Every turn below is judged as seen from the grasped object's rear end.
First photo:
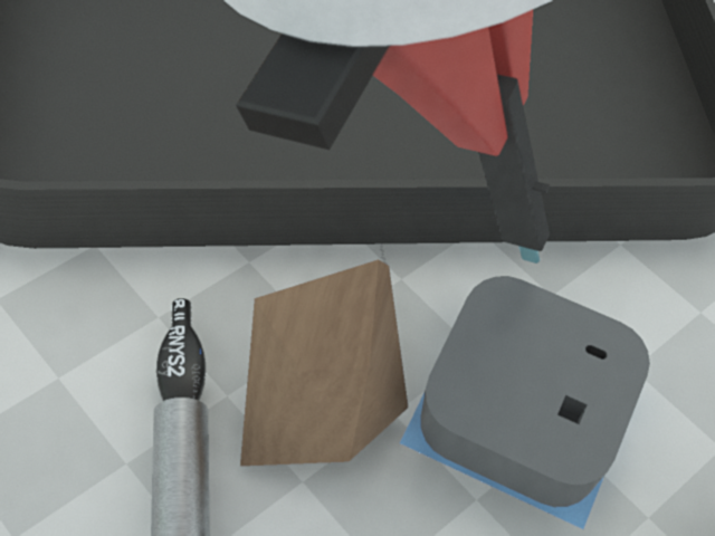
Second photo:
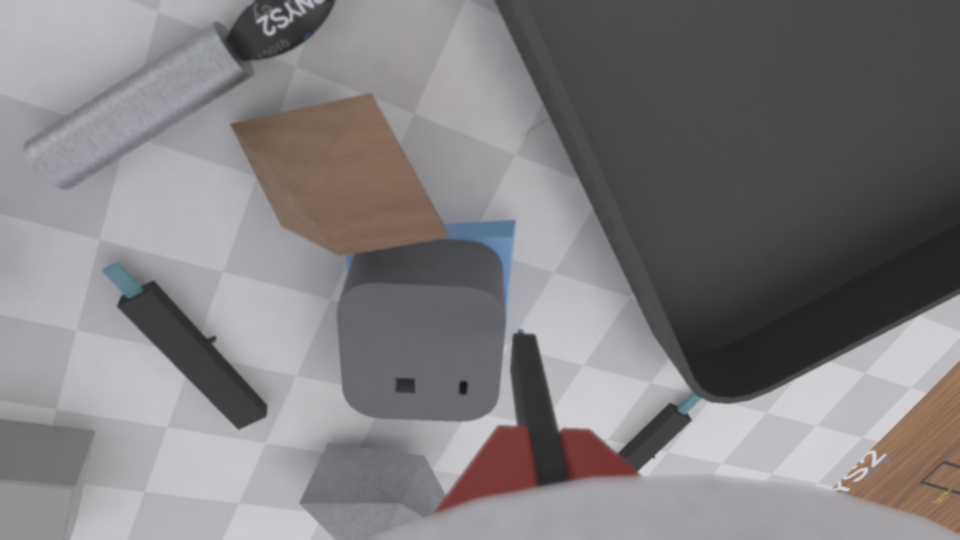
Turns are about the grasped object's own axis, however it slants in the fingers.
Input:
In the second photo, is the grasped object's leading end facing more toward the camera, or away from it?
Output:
Away
